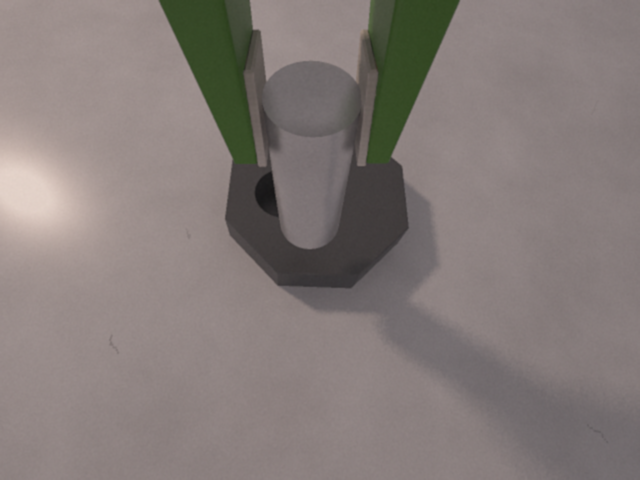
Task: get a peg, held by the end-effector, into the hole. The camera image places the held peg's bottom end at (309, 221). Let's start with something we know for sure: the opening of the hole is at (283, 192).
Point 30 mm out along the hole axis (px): (283, 142)
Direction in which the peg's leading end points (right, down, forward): [-0.04, 0.40, 0.92]
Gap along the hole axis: 21 mm
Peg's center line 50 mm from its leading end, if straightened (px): (329, 101)
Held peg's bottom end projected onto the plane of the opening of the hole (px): (305, 247)

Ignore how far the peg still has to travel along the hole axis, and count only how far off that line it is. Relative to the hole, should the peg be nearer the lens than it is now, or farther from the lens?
Farther

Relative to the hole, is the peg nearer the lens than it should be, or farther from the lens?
Nearer

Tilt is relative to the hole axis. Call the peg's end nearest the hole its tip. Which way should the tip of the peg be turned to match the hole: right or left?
Left

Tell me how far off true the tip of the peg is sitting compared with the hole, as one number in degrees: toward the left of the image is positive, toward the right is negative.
-4°

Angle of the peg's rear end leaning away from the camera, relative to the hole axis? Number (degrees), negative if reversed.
-1
